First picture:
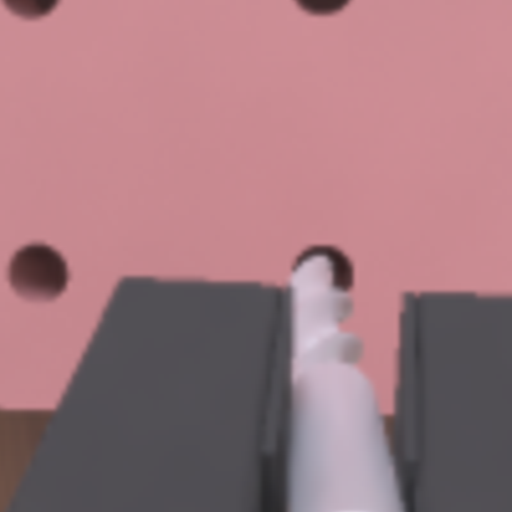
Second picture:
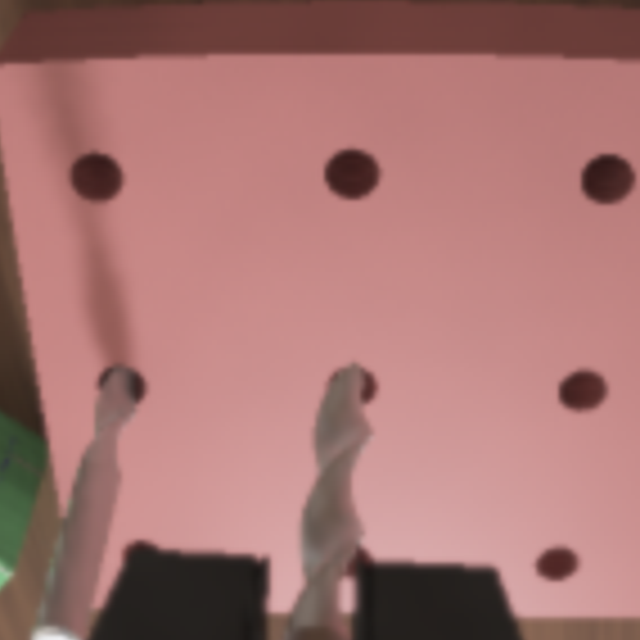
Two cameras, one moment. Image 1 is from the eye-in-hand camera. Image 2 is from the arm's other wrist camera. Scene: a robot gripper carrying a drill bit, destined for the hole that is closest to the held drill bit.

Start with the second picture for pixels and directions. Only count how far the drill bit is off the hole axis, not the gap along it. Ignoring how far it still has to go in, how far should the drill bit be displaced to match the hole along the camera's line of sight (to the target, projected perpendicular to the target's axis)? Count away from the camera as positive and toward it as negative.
-5.7 mm
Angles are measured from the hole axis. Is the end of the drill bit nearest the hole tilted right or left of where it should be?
right
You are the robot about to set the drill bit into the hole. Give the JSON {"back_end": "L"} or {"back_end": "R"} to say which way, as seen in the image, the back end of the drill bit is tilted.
{"back_end": "L"}
